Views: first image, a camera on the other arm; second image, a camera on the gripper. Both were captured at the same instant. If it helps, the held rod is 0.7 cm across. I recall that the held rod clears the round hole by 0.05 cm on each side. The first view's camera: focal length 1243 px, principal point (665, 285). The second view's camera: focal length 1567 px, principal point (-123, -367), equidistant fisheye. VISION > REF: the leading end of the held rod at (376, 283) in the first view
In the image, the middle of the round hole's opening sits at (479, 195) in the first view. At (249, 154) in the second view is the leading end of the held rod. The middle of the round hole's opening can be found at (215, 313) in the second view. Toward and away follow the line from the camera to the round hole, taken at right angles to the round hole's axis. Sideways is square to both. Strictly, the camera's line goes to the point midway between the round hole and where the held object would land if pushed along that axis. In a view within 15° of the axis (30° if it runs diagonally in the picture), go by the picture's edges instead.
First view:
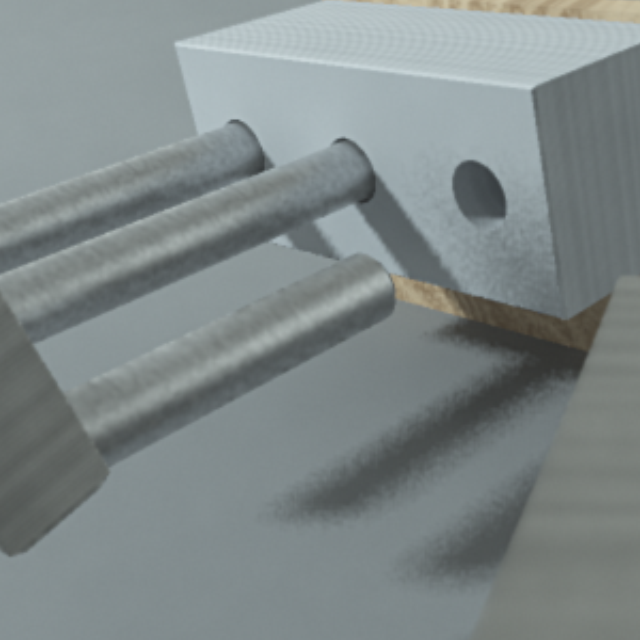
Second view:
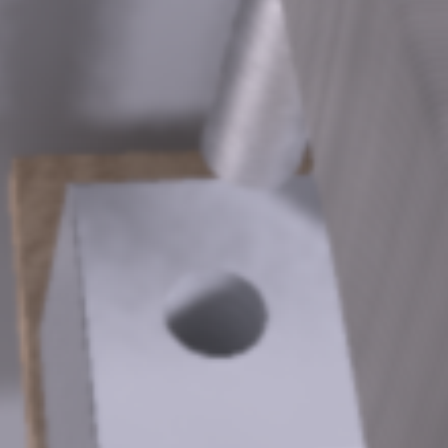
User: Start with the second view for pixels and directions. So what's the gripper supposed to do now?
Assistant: Move the held rod 1.4 mm to the right and 3.6 mm toward the viewer. Then guide it straight in.
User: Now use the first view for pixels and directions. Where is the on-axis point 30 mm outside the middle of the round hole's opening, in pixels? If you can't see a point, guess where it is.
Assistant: (242, 308)
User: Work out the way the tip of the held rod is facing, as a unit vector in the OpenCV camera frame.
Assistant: [0.59, -0.38, 0.71]
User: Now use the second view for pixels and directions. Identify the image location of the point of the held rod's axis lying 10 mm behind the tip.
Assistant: (277, 62)
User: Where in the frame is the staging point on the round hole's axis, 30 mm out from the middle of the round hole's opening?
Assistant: (301, 60)
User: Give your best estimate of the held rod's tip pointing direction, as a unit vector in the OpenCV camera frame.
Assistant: [-0.01, 0.82, 0.58]
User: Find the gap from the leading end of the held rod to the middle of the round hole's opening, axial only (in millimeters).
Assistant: 15.1 mm
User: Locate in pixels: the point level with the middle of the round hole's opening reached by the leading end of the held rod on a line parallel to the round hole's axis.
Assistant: (211, 270)
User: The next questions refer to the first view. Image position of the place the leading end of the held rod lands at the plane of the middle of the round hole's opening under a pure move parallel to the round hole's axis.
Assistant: (483, 228)
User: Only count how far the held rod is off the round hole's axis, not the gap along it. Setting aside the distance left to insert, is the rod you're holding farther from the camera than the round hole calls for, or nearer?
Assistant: Farther
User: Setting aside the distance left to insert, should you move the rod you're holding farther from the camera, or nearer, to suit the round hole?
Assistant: Nearer
